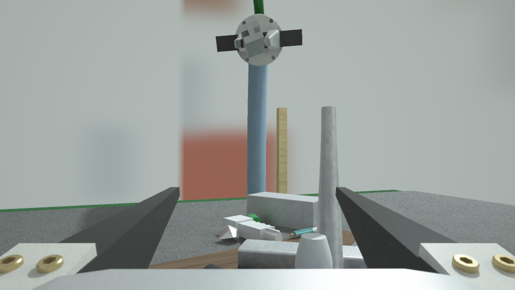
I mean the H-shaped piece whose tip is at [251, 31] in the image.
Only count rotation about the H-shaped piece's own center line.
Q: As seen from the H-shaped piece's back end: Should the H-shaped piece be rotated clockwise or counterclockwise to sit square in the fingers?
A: Counterclockwise
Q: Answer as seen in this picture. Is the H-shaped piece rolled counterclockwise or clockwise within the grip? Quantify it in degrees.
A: Counterclockwise, 16.5 degrees
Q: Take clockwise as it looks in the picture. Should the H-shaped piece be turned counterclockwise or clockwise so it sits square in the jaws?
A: Clockwise
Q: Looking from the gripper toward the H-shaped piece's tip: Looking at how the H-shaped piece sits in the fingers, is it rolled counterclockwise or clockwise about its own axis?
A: Clockwise
